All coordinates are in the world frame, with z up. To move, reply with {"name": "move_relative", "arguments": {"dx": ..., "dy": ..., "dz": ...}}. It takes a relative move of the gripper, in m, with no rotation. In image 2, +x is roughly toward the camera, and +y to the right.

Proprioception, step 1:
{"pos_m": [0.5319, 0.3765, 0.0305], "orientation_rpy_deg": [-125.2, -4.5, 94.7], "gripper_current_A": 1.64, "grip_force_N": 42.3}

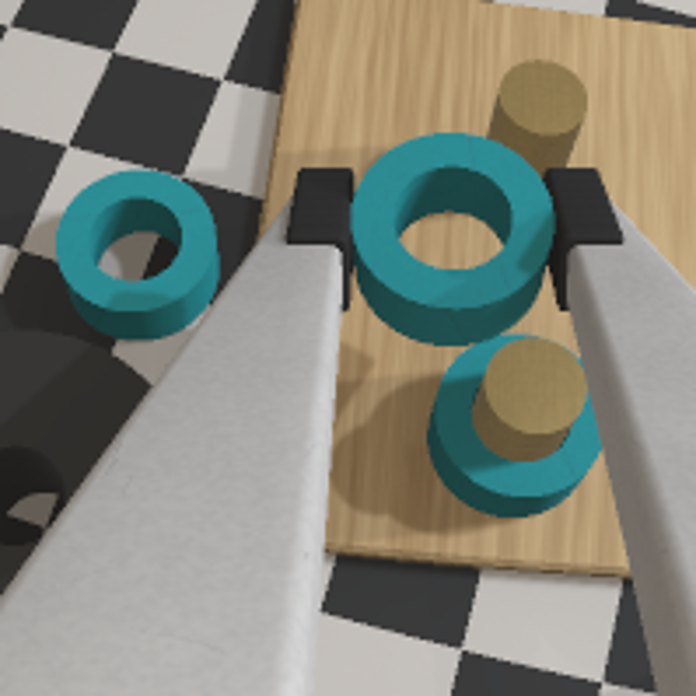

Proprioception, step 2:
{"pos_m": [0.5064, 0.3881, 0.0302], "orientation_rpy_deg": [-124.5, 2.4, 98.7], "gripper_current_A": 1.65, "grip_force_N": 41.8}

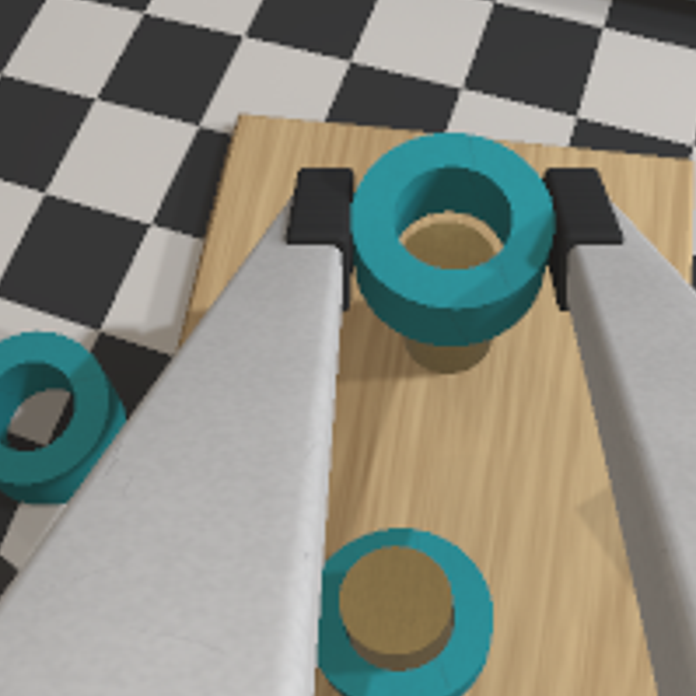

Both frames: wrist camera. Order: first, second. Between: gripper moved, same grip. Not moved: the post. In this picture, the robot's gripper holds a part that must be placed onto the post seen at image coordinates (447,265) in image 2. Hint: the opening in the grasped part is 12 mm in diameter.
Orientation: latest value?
[-124.5, 2.4, 98.7]
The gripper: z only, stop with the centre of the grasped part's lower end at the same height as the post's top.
{"name": "move_relative", "arguments": {"dx": 0.0000, "dy": 0.0000, "dz": -0.0081}}
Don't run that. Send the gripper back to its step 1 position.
{"name": "move_relative", "arguments": {"dx": 0.0255, "dy": -0.0116, "dz": 0.0003}}
